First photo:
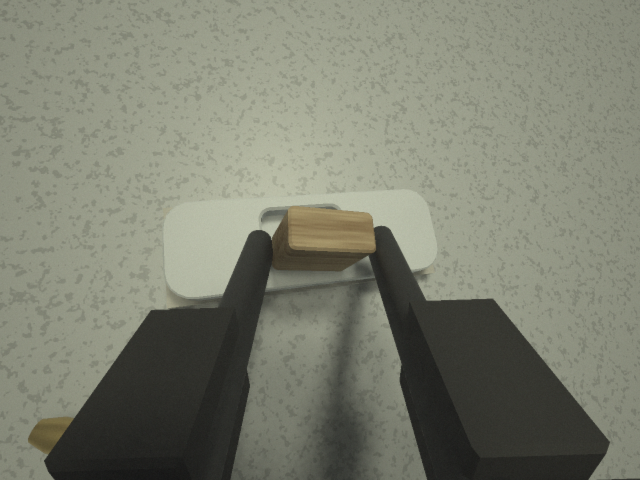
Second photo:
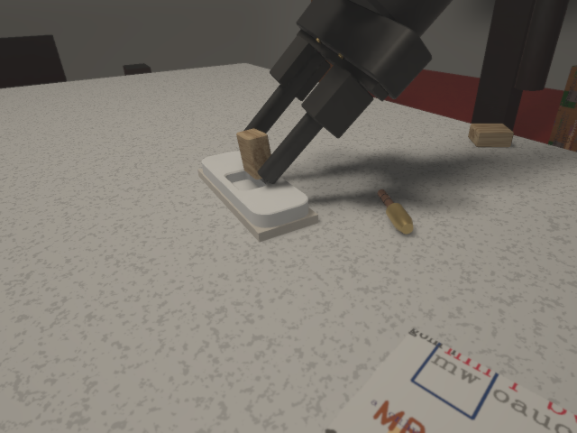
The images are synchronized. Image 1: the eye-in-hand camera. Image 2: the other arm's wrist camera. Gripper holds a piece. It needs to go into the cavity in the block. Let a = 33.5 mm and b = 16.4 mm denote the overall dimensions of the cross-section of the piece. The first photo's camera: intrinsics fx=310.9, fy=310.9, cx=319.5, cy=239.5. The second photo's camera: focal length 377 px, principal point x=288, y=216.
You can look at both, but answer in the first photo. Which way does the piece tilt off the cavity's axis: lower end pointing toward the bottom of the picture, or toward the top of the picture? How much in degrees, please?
5° down
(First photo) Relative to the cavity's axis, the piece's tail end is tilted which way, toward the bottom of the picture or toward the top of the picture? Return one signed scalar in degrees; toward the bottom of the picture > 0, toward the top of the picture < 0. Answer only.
-5
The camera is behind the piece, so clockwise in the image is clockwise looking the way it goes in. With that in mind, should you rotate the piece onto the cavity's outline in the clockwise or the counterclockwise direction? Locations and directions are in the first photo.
Rotate it in the counterclockwise direction.
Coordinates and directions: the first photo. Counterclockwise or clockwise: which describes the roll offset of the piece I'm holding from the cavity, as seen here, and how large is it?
Clockwise, 6°.
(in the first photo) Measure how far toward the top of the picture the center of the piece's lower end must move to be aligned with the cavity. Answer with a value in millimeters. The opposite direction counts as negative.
12.2
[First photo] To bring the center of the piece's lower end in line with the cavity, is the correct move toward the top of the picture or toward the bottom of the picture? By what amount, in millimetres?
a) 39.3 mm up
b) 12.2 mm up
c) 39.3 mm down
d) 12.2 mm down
b
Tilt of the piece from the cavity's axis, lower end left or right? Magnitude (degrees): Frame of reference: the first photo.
7° left
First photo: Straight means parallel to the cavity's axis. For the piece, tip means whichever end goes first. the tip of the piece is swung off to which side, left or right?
left
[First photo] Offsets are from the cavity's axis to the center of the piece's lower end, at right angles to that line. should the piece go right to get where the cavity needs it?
no
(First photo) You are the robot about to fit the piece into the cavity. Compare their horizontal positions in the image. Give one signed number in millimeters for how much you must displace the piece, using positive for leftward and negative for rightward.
+1.8 mm
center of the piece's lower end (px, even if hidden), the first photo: x=308, y=253
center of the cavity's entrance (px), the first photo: x=303, y=228
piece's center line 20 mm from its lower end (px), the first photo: x=323, y=239
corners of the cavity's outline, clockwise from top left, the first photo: x=260, y=210, x=339, y=205, x=346, y=246, x=265, y=255
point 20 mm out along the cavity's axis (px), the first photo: x=311, y=215
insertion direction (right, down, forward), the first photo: [-0.21, 0.24, 0.95]
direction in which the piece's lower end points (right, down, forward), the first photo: [-0.33, 0.32, 0.89]
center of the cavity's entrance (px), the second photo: x=245, y=179
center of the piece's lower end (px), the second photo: x=259, y=172
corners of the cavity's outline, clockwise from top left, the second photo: x=223, y=174, x=247, y=168, x=268, y=184, x=242, y=191
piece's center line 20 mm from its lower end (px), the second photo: x=254, y=148
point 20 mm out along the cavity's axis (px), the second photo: x=242, y=154
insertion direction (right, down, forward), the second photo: [0.04, 0.87, 0.49]
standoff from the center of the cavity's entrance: 2.6 mm
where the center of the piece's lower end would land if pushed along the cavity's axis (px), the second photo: x=259, y=175
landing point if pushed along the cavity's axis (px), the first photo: x=307, y=254
